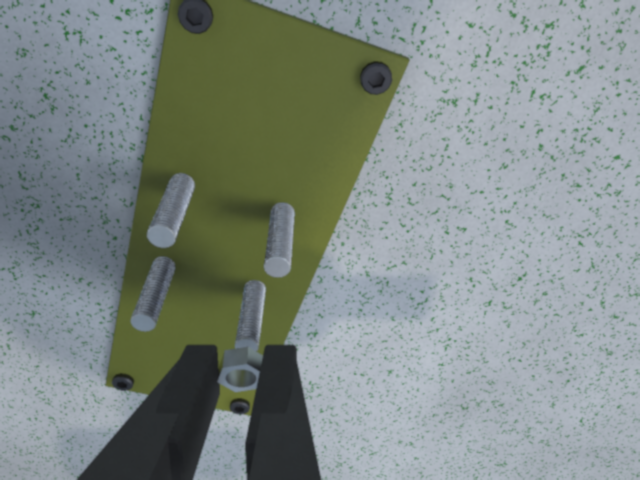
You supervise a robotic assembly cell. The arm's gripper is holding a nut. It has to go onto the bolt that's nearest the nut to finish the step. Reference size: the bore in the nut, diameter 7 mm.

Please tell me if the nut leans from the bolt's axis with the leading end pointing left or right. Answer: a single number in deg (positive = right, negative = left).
-3
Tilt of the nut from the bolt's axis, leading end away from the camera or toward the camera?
toward
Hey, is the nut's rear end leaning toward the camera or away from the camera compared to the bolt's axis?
away
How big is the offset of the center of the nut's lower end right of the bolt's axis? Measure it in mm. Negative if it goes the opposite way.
-0.5
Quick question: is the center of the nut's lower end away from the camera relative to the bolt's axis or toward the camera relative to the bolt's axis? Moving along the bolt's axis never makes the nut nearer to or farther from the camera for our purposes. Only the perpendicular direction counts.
toward
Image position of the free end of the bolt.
(246, 347)
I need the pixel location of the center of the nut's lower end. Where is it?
(242, 359)
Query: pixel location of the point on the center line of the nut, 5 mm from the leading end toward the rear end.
(241, 378)
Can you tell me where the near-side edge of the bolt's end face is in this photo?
(247, 339)
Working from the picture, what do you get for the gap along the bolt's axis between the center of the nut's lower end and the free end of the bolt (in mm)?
6.4 mm
